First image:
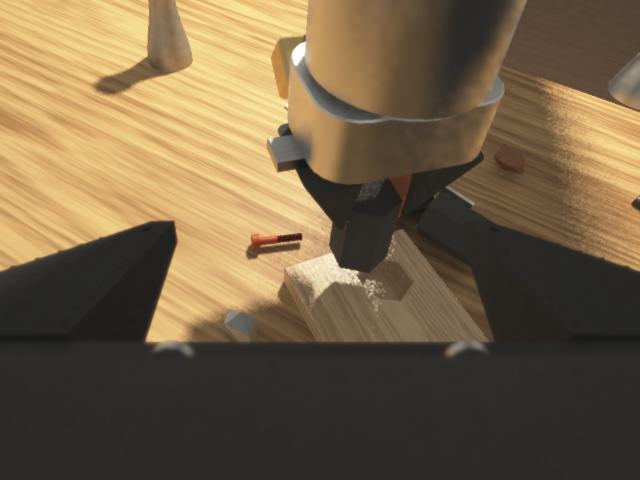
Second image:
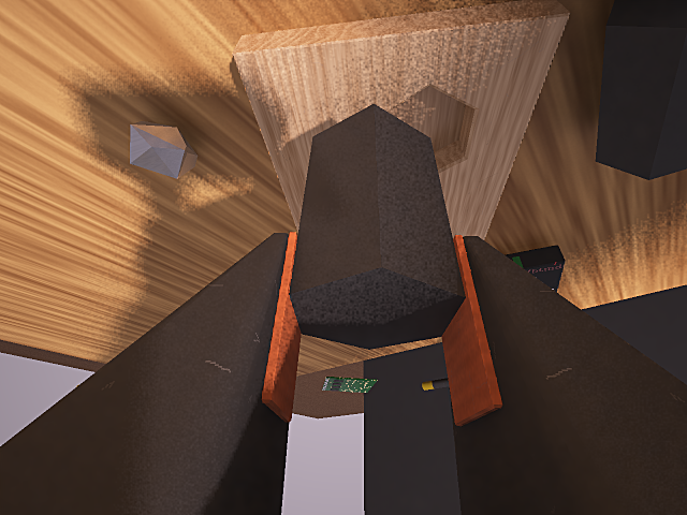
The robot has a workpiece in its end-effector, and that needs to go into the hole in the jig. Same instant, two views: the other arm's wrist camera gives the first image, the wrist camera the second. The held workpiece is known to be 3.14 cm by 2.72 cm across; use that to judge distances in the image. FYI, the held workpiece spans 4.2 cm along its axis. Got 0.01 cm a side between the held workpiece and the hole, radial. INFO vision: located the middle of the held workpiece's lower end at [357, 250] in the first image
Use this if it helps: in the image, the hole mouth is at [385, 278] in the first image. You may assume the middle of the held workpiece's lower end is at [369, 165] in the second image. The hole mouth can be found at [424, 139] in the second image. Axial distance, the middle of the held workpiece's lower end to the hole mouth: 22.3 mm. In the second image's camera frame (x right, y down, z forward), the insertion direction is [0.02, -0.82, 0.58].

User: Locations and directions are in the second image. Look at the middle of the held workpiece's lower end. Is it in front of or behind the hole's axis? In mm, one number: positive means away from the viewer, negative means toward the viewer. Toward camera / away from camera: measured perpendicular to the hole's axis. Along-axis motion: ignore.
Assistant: -11.1
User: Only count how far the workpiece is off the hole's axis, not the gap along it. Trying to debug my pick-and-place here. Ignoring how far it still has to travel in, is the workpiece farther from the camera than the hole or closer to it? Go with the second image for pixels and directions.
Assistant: Closer
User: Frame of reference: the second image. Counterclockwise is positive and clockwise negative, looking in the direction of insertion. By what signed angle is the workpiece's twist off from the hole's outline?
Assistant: -6°
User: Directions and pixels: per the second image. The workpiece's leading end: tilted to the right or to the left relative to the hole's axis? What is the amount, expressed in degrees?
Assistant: 0°
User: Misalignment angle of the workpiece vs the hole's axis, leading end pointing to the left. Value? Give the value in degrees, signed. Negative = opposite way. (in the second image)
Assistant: 0
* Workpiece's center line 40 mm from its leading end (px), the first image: [369, 197]
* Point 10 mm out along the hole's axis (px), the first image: [388, 267]
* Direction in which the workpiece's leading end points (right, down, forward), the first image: [-0.08, 0.65, 0.75]
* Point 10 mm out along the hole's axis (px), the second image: [428, 160]
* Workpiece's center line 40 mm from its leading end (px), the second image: [373, 309]
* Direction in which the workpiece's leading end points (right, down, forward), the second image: [0.02, -0.82, 0.58]
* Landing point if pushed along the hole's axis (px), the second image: [368, 117]
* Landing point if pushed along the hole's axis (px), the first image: [352, 275]
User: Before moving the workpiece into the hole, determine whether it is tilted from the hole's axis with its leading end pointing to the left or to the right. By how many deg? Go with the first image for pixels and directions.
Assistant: 0°
